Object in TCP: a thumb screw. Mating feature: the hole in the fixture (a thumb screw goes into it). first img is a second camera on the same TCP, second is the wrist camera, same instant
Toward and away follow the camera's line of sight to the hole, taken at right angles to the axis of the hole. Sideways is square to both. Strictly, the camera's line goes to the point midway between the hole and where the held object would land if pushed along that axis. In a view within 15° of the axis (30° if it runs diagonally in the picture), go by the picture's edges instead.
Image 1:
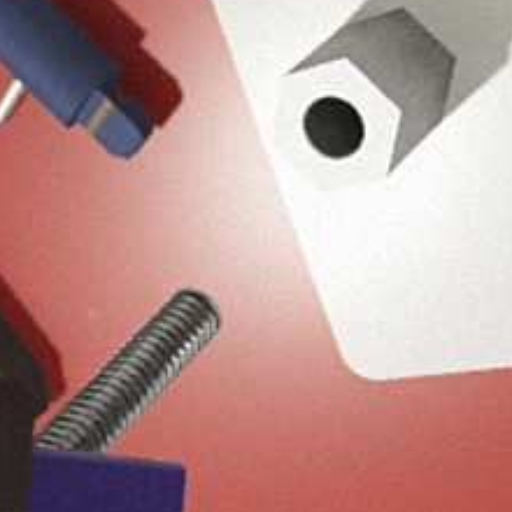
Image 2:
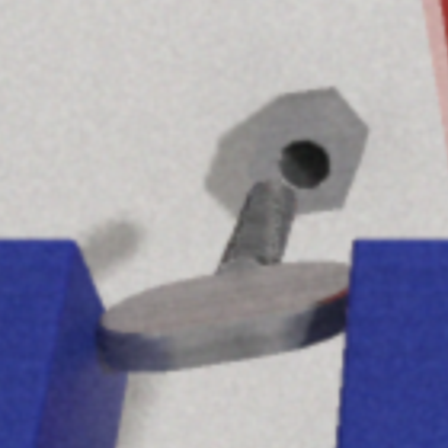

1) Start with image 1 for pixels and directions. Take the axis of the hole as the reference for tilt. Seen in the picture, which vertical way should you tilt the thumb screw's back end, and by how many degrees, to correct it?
Up, 2°
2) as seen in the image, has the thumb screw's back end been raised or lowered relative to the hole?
it's been lowered.
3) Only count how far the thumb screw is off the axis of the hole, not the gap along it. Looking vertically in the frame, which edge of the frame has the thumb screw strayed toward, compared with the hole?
The bottom edge
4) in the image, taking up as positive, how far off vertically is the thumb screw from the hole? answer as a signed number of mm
-3 mm
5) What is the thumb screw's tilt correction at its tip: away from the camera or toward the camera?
The tip needs 5° away from the camera.
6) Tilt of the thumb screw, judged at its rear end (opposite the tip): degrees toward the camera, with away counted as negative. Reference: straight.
-5°
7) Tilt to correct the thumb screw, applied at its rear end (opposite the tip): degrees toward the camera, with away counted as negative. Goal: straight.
5°
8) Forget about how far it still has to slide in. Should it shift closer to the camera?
Yes
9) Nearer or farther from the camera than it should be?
farther
